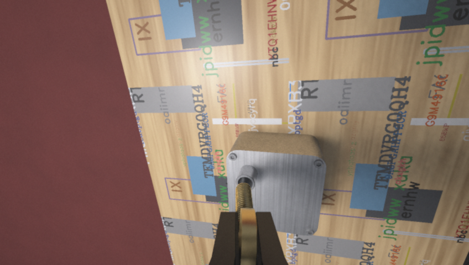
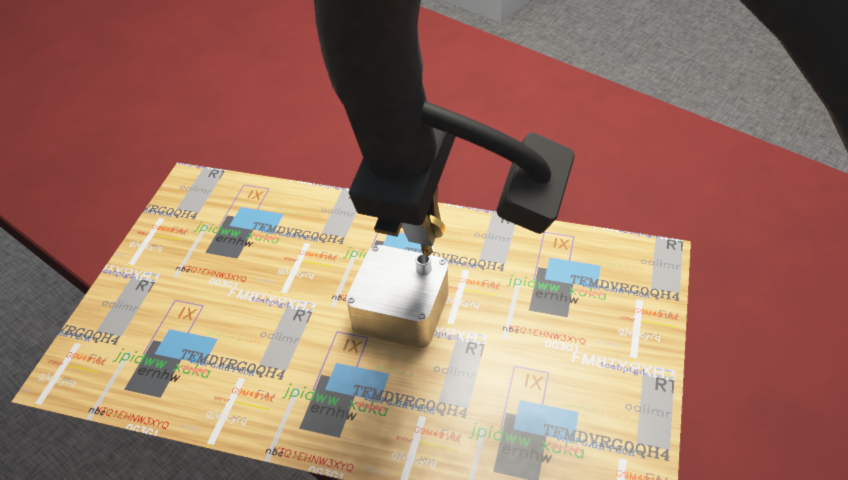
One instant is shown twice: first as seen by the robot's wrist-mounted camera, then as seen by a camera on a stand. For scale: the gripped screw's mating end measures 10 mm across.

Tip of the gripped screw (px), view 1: (243, 189)
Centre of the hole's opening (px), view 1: (245, 183)
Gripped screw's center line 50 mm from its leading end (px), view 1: (247, 261)
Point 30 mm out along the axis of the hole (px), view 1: (235, 214)
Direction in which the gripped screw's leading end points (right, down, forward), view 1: [0.00, -0.33, 0.94]
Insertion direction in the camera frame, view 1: [0.23, -0.37, 0.90]
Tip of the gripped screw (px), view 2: (427, 251)
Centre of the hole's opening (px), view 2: (423, 259)
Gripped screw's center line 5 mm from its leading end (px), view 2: (427, 248)
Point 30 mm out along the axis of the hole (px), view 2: (421, 234)
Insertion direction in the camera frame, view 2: [0.05, 0.67, 0.74]
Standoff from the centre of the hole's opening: 13 mm
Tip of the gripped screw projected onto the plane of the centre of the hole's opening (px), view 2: (428, 261)
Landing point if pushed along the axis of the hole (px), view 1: (246, 177)
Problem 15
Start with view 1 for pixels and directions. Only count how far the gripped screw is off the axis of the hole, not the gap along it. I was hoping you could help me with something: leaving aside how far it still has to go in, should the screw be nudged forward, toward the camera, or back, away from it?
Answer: back
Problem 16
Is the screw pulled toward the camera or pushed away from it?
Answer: pulled
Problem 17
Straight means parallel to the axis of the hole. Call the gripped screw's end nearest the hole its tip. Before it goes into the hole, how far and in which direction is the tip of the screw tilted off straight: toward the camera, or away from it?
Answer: 6° away from the camera
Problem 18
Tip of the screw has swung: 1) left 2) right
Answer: 1
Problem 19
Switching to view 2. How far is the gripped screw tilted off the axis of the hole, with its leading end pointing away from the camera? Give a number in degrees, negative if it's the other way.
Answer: 13
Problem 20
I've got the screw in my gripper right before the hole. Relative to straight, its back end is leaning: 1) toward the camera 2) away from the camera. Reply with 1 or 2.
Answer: 1
